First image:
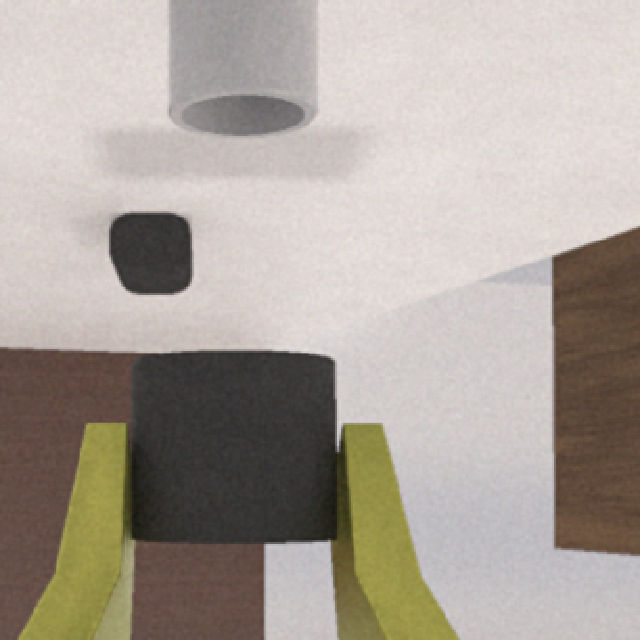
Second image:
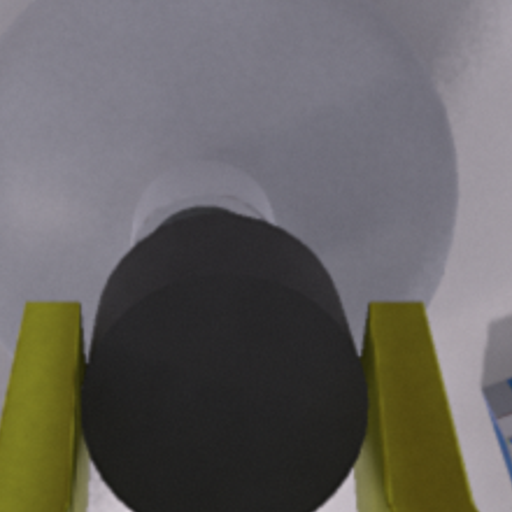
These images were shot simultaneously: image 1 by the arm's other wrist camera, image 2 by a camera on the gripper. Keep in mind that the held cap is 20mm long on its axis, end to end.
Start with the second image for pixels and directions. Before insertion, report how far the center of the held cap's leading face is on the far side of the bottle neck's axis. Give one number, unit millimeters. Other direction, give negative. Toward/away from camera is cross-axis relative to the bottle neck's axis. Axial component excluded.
-1

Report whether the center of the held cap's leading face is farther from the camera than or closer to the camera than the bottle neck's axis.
Closer
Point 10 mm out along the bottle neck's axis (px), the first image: (242, 205)
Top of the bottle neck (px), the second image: (205, 267)
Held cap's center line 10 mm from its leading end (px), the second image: (221, 370)

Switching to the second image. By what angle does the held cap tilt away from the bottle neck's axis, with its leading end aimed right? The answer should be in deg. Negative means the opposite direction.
0
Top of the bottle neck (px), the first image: (242, 116)

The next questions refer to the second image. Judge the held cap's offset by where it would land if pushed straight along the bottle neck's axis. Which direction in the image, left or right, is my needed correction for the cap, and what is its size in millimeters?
Left, 1 mm

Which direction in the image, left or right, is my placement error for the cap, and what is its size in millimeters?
Right, 1 mm
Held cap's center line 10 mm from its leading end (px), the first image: (233, 451)
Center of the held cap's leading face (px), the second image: (219, 333)
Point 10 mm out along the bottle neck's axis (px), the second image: (206, 294)
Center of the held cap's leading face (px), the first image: (233, 361)
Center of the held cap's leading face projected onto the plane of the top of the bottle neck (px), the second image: (214, 255)
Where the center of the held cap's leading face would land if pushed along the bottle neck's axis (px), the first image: (233, 120)

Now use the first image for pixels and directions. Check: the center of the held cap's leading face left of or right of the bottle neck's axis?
Left

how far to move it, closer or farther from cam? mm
closer, 1 mm
